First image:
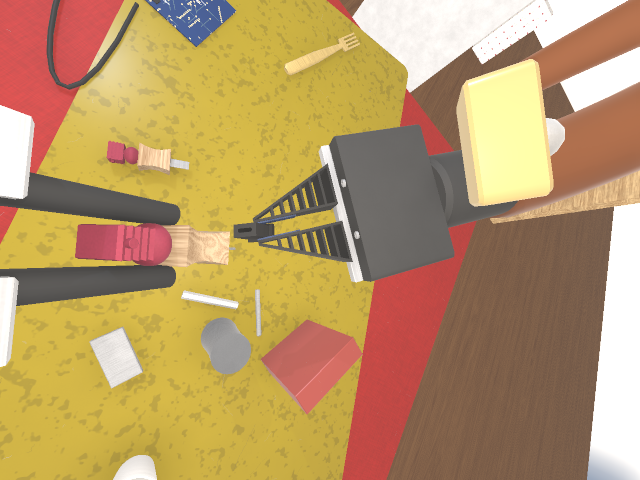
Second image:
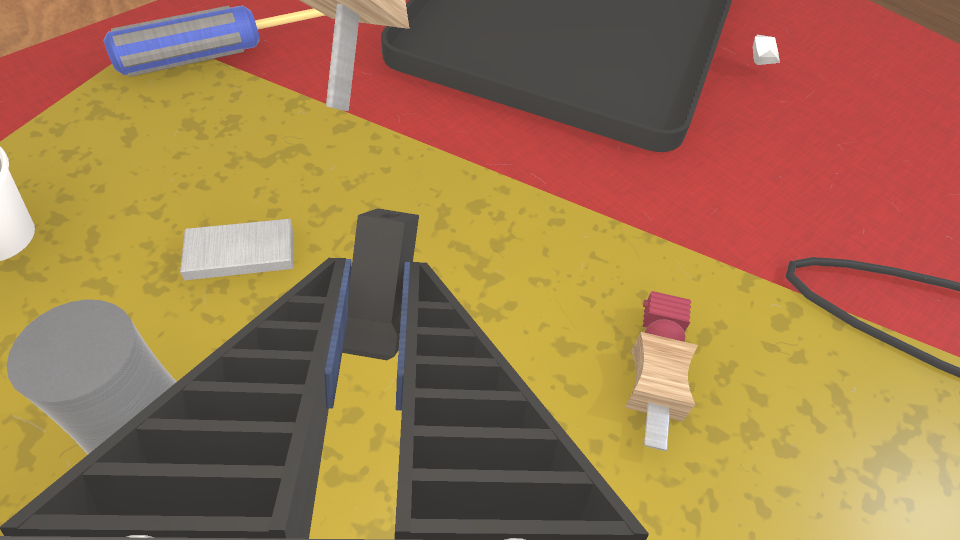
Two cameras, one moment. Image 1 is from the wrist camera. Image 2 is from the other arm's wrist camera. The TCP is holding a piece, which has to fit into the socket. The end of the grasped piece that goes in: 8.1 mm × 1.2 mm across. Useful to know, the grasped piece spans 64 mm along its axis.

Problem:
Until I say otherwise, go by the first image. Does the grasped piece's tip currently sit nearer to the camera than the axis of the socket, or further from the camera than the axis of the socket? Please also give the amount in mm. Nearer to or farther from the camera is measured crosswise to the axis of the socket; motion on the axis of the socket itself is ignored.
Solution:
nearer, 2 mm

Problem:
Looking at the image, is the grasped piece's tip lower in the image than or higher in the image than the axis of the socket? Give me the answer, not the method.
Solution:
lower

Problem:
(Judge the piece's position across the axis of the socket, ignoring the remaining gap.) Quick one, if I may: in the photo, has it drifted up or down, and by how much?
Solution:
Down, 11 mm

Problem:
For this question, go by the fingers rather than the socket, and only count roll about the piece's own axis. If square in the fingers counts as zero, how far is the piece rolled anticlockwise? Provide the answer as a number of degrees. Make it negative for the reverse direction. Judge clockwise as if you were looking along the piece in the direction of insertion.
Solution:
0.0
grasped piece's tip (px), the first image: (229, 248)
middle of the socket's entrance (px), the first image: (244, 230)
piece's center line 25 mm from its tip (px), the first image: (194, 246)
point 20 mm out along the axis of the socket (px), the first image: (224, 226)
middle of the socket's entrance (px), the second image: (390, 214)
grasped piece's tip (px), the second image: (337, 108)
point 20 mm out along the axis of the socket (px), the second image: (405, 99)
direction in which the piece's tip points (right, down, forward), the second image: [-0.15, 0.97, 0.18]
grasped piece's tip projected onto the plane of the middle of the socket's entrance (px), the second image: (327, 204)
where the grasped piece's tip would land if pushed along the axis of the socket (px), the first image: (245, 249)

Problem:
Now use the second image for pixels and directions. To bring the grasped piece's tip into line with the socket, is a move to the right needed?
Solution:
yes
